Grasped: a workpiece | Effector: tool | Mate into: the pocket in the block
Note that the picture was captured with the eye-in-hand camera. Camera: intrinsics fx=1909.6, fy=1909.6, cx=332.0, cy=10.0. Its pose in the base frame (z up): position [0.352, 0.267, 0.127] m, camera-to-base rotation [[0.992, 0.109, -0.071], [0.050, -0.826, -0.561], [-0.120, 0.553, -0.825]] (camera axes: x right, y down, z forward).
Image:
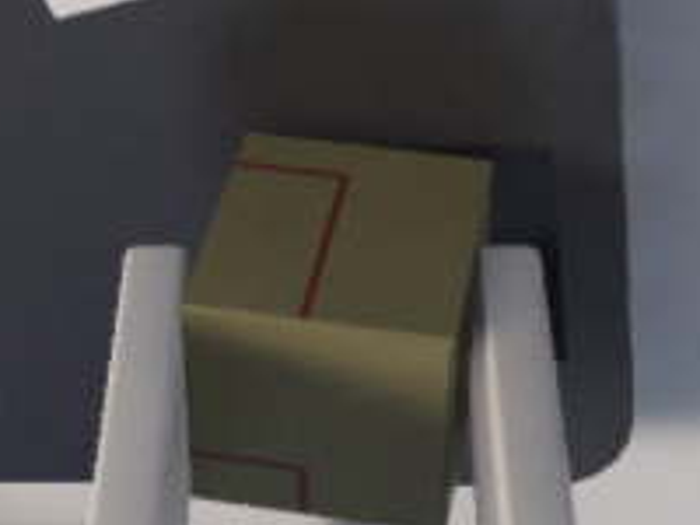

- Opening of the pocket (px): [419, 258]
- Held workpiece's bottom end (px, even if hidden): [367, 239]
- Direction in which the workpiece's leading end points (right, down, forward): [0.19, -0.53, 0.82]
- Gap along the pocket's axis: 1.9 mm
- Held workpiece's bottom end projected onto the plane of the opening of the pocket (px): [370, 223]
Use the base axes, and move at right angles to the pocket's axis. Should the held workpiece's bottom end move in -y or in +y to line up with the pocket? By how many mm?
-y, 3.0 mm
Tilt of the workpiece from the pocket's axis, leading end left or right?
Right
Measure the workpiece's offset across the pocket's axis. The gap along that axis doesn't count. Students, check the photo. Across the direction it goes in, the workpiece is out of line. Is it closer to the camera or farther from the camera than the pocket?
Closer
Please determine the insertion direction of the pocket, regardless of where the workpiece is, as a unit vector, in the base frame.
[0.00, 0.00, -1.00]
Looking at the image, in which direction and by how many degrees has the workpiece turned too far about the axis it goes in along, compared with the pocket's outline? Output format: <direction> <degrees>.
clockwise 7
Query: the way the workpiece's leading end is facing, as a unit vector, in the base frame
[0.07, -0.01, -1.00]
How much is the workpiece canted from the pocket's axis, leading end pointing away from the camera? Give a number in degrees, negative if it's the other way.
1
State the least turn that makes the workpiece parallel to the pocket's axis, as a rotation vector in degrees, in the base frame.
[1, 4, 0]
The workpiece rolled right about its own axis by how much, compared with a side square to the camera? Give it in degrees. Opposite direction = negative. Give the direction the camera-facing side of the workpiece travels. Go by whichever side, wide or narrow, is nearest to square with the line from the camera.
-11
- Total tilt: 4 degrees
